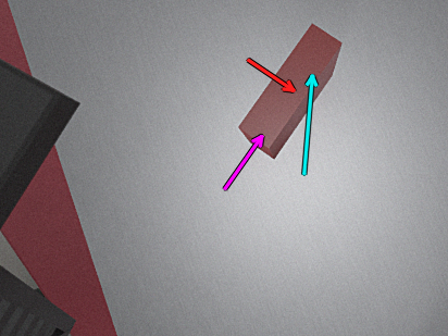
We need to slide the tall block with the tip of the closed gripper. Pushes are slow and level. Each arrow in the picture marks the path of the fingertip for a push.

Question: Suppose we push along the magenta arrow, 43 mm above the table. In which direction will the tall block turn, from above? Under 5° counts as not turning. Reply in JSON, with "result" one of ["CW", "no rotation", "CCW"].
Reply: {"result": "no rotation"}
